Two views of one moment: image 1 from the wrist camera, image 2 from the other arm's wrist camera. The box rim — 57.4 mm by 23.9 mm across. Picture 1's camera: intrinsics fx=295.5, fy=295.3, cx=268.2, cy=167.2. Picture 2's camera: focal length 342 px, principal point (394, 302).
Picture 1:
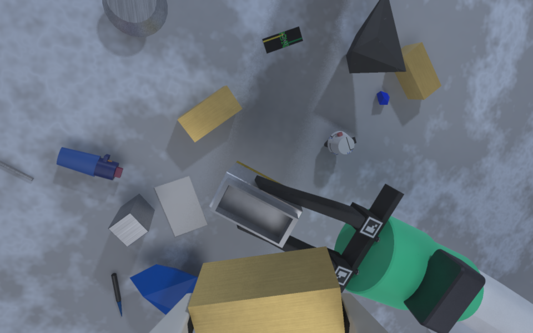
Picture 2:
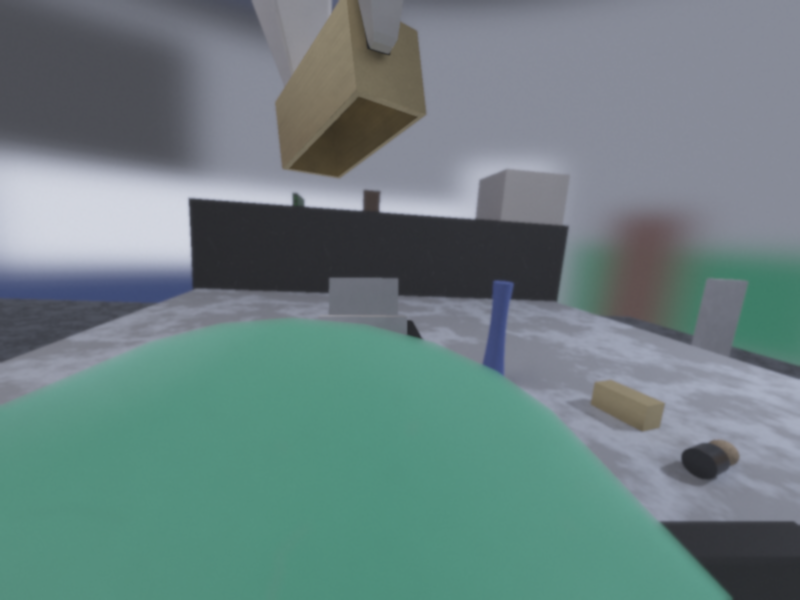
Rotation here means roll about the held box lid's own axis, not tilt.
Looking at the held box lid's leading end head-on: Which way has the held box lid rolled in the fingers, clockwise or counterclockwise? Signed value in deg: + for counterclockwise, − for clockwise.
-9
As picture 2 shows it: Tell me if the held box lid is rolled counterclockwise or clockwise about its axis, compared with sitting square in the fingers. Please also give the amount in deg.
9° clockwise
